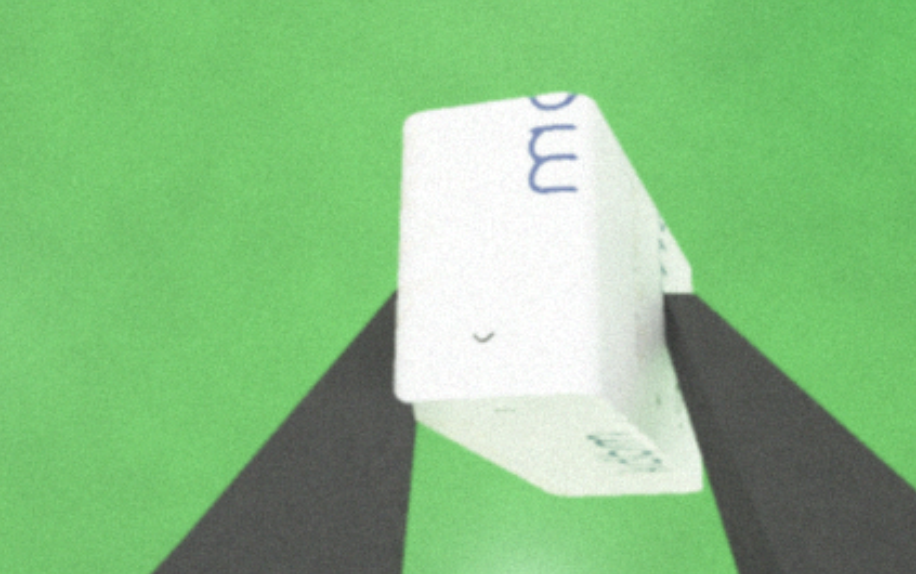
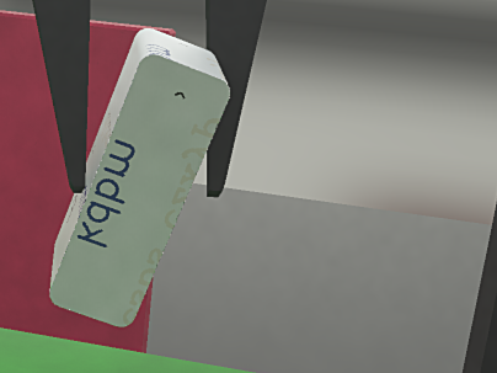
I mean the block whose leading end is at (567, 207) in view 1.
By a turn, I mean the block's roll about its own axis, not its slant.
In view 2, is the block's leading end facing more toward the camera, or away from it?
Toward
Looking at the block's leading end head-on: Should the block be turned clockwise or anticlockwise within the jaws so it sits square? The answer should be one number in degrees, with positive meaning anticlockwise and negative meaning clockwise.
19
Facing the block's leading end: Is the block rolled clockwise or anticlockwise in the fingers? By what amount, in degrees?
Clockwise, 19°
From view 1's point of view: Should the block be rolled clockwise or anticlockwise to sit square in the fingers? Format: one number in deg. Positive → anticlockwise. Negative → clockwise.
-19
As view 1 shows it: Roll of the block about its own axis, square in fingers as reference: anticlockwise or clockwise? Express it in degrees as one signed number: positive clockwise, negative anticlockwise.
-19
